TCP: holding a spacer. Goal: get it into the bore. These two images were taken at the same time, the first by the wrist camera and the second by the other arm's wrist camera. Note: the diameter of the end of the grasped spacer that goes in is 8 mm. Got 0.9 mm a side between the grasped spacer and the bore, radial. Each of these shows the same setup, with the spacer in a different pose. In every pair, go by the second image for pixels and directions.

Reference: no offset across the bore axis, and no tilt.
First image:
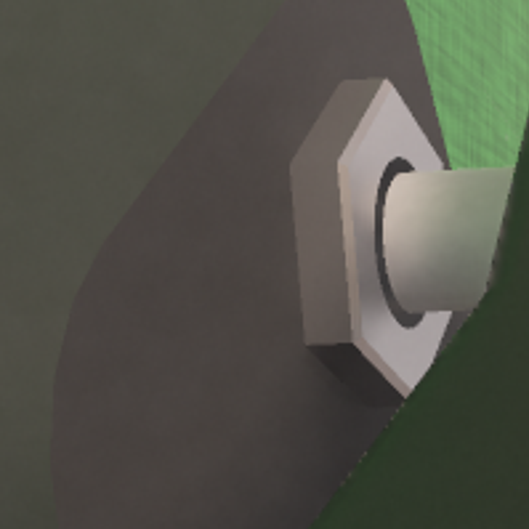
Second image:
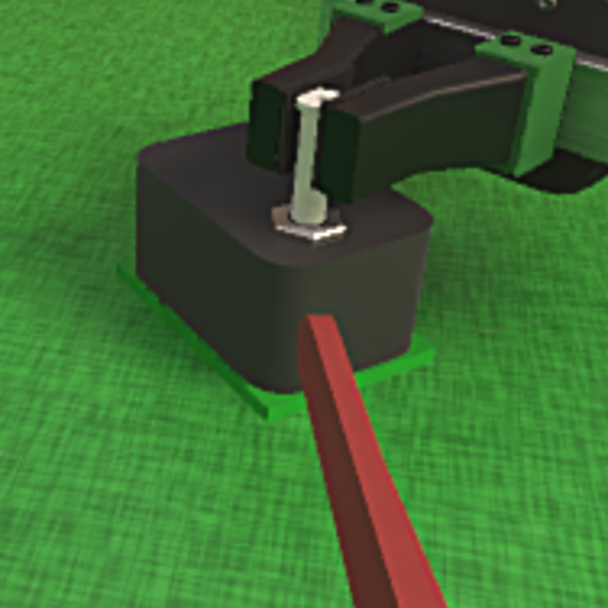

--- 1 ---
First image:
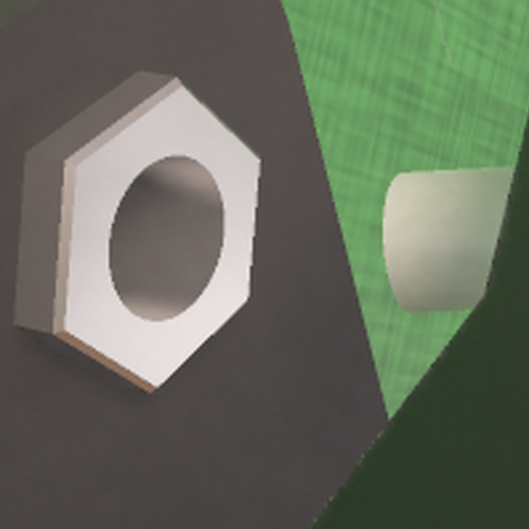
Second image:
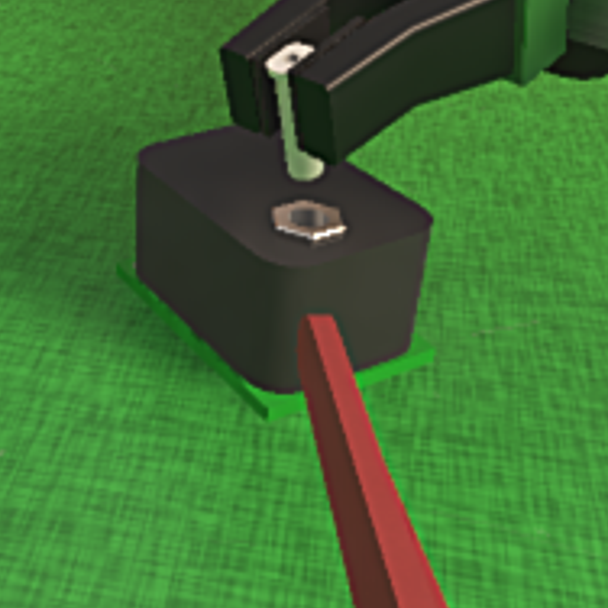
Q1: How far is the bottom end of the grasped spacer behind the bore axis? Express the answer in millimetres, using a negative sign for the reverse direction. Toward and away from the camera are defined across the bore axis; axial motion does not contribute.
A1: -2.4

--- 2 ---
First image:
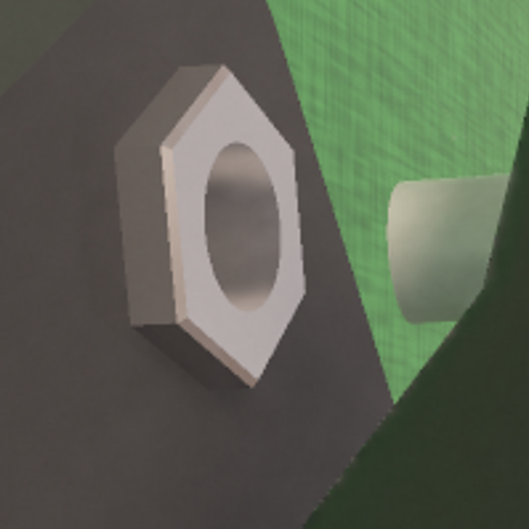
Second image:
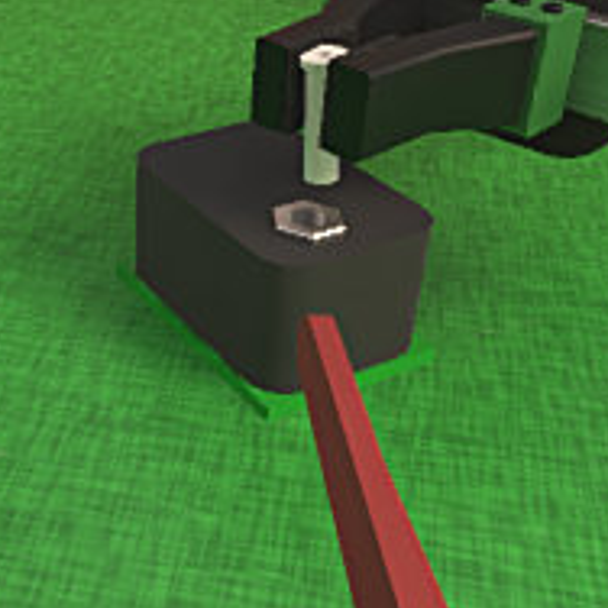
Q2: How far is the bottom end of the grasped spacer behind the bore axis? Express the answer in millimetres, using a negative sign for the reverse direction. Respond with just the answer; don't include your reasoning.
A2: +2.3

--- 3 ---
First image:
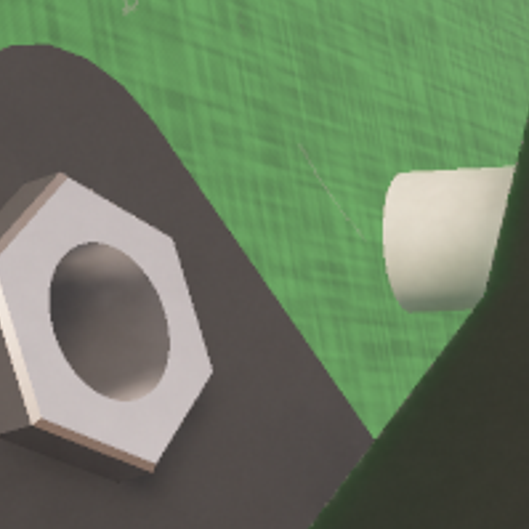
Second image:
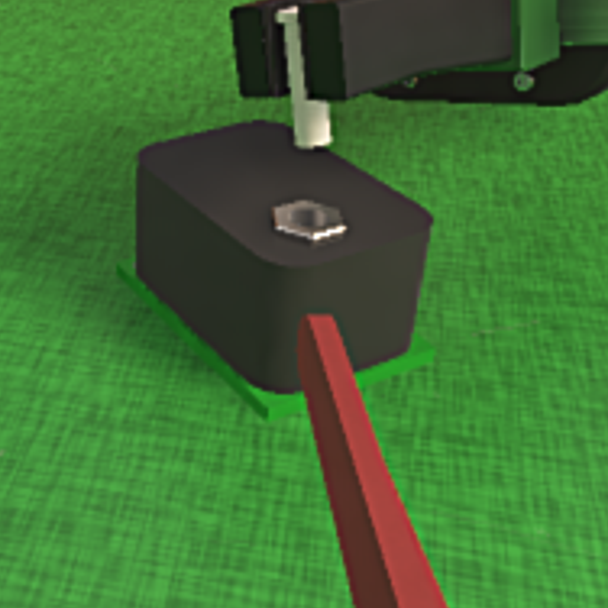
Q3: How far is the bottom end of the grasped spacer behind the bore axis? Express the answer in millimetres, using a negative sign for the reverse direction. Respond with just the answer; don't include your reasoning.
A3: +0.4

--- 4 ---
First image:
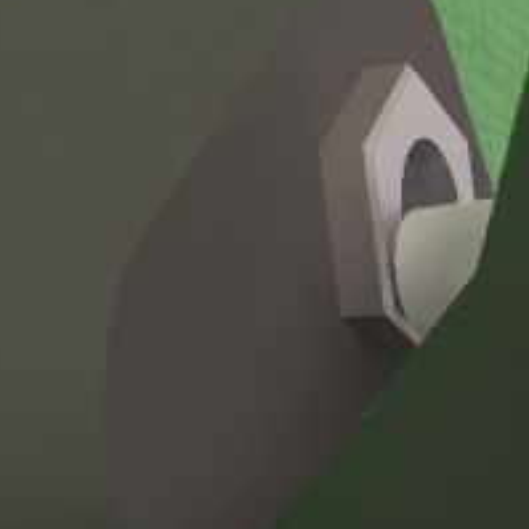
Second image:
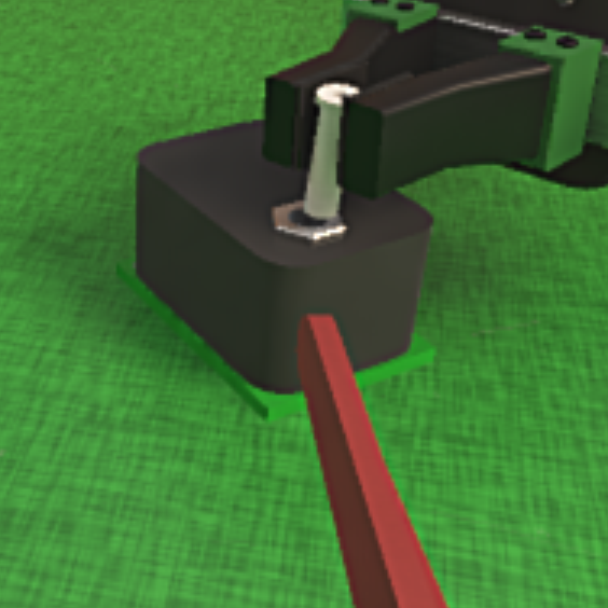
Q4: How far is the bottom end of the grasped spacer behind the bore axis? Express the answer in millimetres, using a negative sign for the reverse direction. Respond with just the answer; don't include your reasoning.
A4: +3.8
